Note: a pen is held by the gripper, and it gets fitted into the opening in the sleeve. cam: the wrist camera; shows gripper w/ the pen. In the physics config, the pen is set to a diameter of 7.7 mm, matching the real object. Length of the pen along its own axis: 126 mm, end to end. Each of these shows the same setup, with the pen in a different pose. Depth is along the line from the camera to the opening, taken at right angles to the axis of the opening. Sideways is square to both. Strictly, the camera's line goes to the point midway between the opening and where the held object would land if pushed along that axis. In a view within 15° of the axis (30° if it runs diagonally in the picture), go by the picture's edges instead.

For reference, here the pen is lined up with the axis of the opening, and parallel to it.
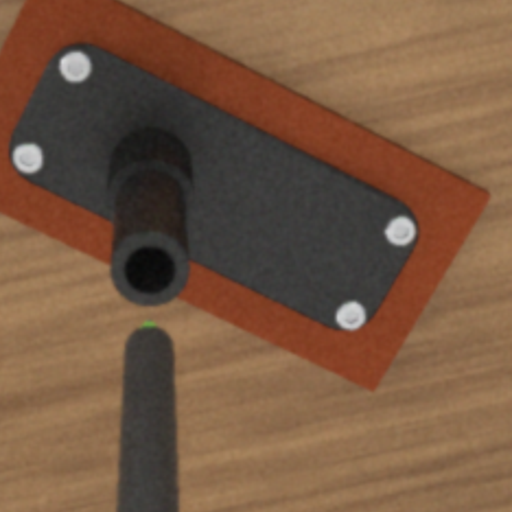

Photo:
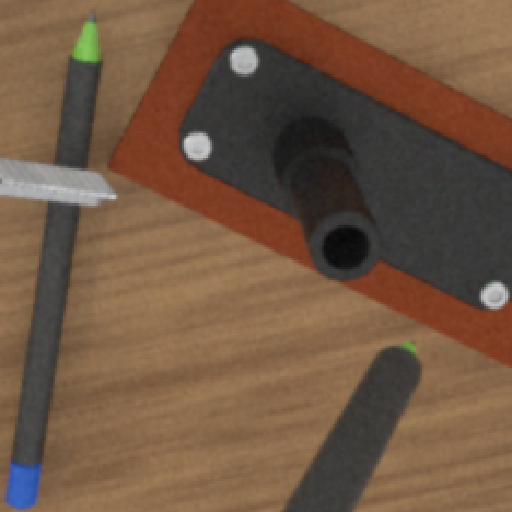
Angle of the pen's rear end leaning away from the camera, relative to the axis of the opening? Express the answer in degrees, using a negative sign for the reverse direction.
-8.9
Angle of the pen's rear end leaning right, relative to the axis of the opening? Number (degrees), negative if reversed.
-19.0
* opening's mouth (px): (345, 247)
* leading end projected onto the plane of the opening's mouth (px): (368, 240)

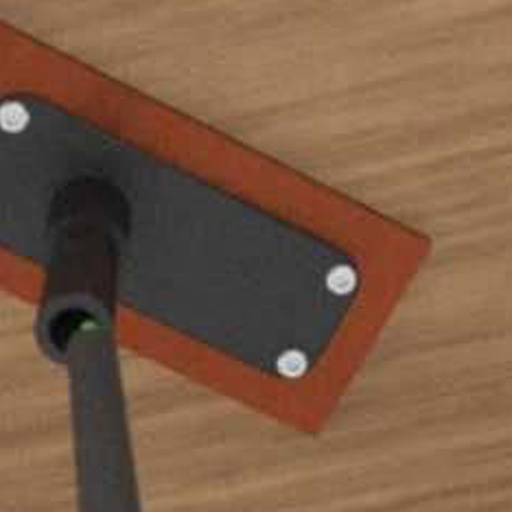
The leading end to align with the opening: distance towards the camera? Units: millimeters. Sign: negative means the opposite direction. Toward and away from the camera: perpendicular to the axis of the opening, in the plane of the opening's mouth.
-10.8
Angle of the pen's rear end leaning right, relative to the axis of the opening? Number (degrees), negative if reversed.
+4.8
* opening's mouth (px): (74, 331)
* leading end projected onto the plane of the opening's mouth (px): (94, 275)

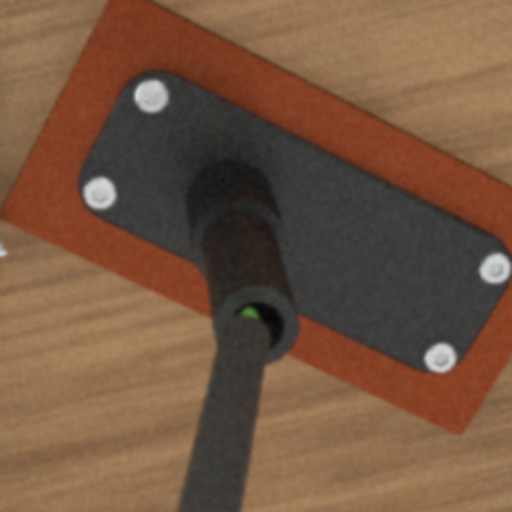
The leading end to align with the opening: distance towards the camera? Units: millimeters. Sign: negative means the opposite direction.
-3.9
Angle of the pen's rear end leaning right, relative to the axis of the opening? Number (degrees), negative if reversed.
-8.9
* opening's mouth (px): (256, 327)
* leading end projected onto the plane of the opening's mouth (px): (250, 306)
